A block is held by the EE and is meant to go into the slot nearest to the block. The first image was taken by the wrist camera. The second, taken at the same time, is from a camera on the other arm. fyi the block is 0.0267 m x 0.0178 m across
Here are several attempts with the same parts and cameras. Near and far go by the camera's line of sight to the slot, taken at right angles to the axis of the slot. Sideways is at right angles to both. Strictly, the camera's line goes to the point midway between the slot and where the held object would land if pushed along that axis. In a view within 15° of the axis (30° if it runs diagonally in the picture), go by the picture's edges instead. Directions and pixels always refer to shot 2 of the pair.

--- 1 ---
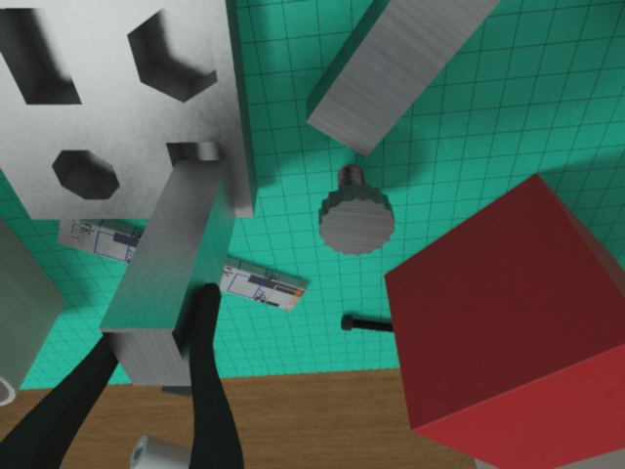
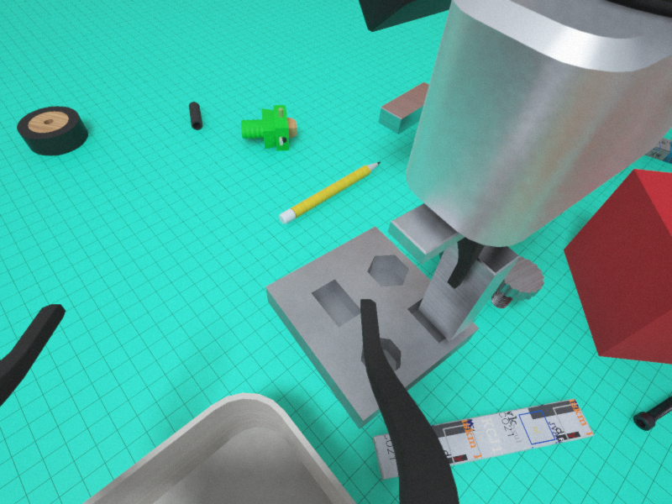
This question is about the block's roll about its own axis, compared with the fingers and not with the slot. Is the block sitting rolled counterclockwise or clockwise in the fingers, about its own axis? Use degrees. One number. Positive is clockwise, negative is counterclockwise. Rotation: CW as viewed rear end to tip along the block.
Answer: 0

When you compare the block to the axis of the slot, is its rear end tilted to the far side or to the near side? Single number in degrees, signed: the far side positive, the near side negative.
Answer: -1

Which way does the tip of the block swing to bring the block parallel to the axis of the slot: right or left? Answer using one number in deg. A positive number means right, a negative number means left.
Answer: 0

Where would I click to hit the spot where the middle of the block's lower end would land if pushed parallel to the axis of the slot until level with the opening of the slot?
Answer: (442, 320)

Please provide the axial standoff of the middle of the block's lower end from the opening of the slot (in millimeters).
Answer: 3.2

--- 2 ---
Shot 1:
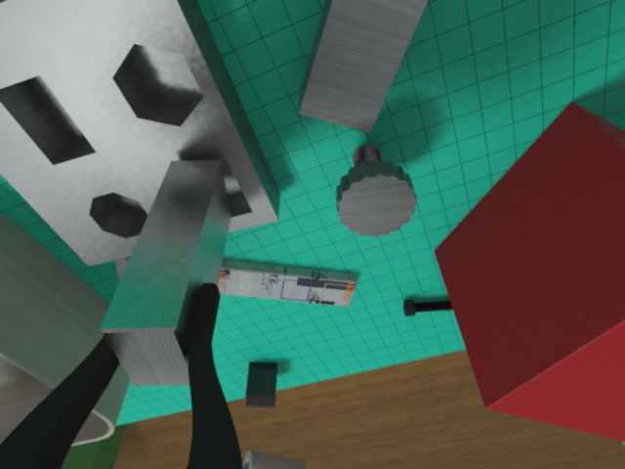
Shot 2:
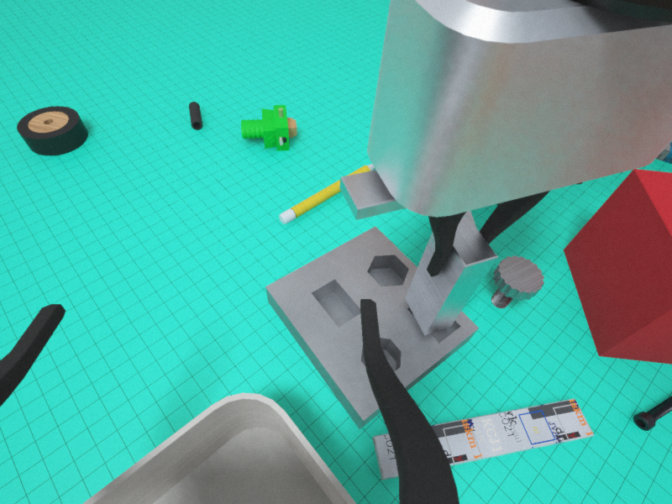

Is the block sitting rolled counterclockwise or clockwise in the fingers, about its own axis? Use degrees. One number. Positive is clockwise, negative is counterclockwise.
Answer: 0

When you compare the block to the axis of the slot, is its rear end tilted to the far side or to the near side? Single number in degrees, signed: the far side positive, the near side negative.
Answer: 0

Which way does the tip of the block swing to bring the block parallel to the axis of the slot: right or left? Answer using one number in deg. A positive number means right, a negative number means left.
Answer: 1

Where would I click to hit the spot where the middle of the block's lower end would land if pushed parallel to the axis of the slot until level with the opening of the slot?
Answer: (425, 315)

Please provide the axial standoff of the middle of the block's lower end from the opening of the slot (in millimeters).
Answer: 3.1

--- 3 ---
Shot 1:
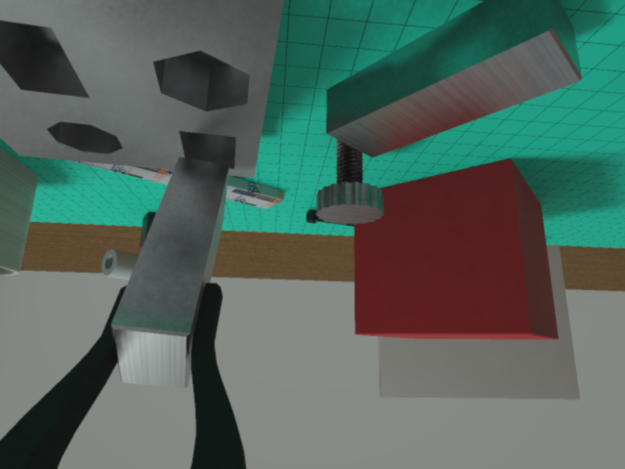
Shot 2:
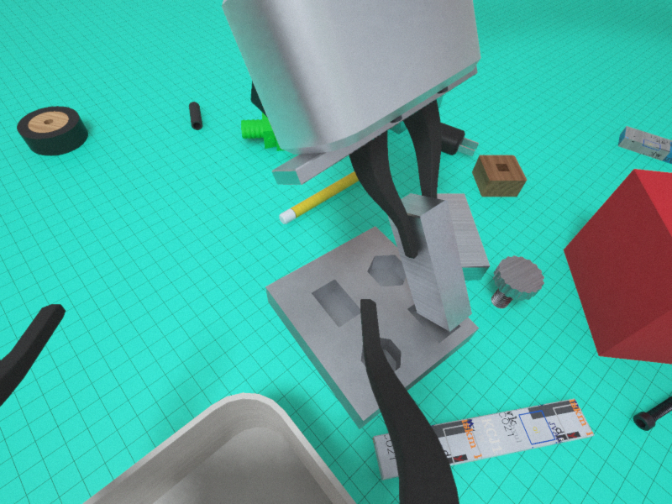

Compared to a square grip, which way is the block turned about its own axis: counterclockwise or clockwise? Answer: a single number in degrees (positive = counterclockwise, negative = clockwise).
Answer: -13

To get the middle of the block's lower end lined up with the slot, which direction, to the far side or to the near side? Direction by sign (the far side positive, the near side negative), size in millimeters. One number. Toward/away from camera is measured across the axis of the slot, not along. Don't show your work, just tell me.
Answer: 3.0

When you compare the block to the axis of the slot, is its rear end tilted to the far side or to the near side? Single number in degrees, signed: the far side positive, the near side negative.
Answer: 7

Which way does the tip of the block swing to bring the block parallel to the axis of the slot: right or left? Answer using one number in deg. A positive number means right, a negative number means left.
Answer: -32

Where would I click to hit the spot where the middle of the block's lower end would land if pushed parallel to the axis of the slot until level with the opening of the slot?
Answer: (437, 324)

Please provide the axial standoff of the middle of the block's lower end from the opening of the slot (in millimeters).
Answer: 13.5

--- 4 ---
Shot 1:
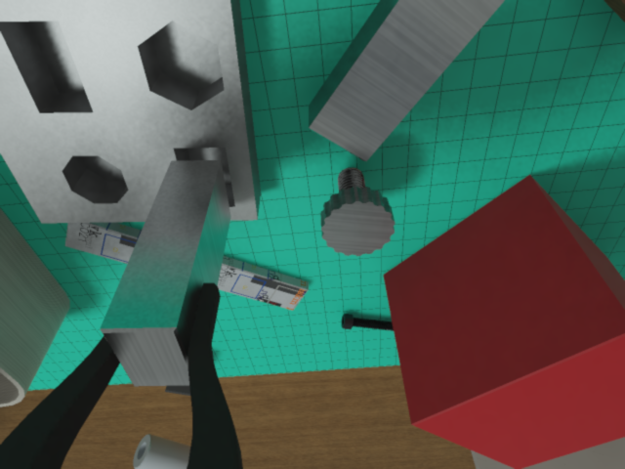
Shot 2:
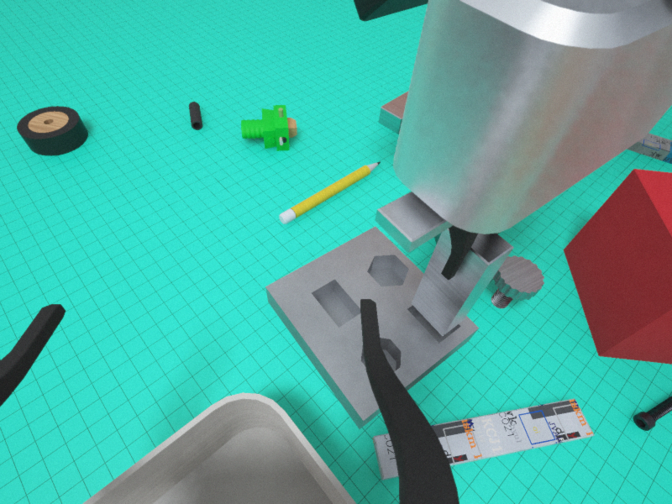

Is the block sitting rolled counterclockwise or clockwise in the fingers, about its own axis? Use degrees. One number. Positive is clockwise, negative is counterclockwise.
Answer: 0

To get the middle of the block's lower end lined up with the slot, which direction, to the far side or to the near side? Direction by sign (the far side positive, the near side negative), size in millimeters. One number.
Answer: 0.0

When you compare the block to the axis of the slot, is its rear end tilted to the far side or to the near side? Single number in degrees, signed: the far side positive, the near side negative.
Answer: 0

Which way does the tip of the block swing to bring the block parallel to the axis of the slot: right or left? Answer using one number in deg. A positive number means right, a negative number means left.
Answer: 0

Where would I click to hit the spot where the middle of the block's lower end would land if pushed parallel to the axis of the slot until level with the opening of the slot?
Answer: (433, 317)

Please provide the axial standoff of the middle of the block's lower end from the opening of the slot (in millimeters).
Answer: 6.6

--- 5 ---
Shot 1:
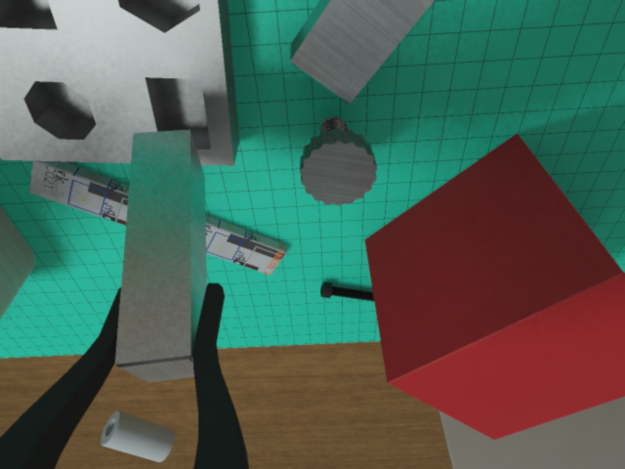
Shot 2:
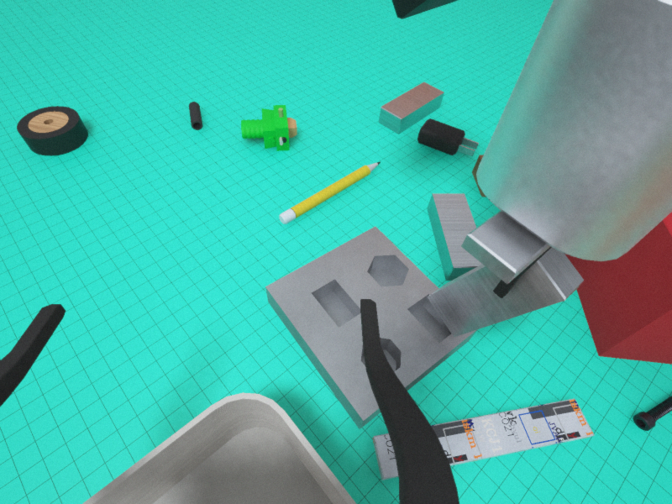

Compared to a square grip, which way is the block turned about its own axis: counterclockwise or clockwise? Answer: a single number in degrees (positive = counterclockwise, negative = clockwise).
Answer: -3

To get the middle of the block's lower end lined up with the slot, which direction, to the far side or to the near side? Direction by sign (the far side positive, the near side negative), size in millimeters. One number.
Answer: 1.6

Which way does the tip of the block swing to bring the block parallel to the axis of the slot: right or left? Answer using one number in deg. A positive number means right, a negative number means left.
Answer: 22

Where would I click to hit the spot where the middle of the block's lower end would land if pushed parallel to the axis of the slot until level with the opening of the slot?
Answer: (440, 324)

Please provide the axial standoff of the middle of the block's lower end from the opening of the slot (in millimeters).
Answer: 18.3

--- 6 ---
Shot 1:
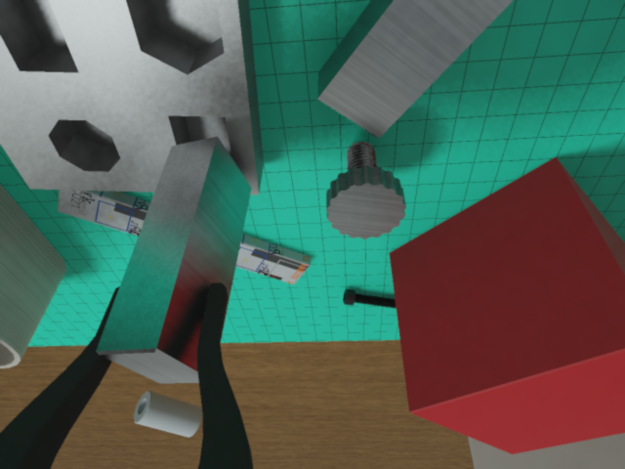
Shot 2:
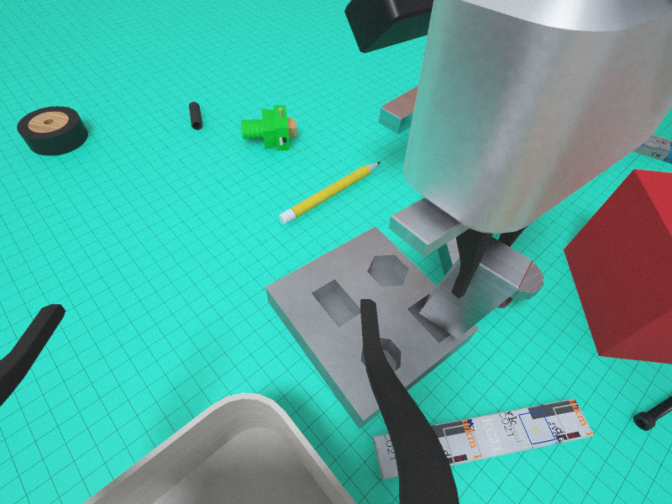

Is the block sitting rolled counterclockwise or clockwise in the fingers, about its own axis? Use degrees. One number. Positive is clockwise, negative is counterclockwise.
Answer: -18

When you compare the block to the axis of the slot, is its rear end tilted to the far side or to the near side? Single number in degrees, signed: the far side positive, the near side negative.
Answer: -5

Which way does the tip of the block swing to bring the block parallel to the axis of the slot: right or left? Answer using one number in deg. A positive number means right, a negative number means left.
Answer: 6

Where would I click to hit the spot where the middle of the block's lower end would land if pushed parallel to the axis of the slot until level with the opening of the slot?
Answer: (442, 318)

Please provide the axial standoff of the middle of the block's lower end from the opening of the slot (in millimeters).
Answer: 4.7
